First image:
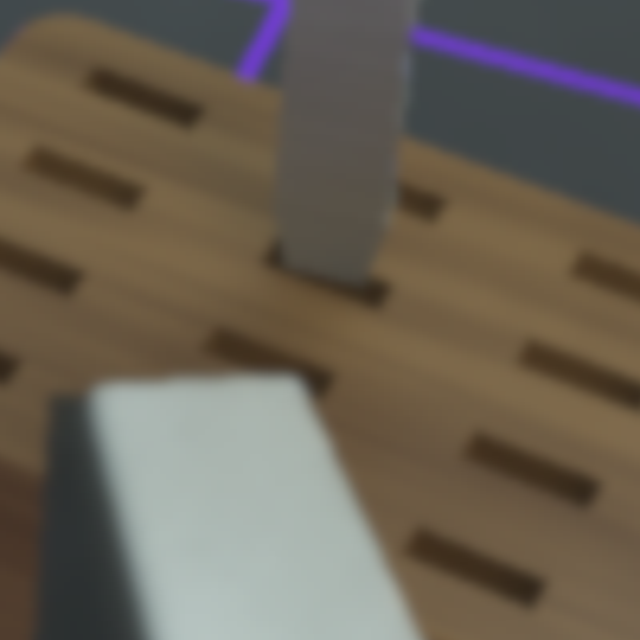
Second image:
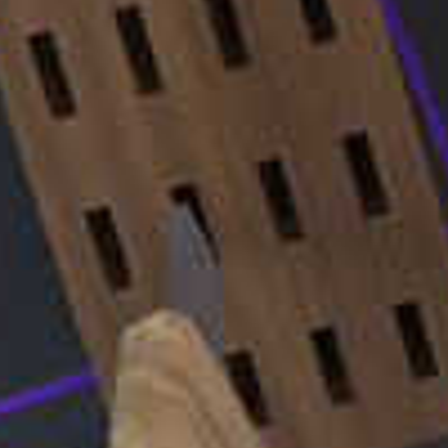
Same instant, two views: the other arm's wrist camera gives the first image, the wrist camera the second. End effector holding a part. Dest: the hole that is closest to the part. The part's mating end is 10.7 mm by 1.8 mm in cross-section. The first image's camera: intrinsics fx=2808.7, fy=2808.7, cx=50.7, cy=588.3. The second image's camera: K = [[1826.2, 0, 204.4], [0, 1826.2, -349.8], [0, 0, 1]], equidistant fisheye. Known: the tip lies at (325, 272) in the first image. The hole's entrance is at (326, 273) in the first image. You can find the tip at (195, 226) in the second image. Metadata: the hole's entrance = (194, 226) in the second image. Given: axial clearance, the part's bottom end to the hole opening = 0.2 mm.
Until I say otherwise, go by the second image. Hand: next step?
Twist the part 11° clockwise, as seen from its rear end. Then slide it straight in.
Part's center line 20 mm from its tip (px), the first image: (340, 121)
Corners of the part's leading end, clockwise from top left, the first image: (287, 260), (366, 278), (364, 285), (285, 267)
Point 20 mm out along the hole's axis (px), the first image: (341, 122)
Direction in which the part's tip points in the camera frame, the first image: [0.01, 0.58, 0.82]
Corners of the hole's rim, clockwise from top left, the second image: (168, 188), (193, 181), (220, 263), (195, 270)
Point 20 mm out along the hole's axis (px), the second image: (194, 272)
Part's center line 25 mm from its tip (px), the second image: (195, 286)
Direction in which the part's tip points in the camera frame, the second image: [-0.01, 0.01, 1.00]
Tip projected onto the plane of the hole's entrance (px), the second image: (195, 226)
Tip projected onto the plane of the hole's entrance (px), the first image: (325, 274)

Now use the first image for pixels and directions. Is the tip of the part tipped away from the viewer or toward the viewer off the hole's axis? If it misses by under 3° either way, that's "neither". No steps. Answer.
neither
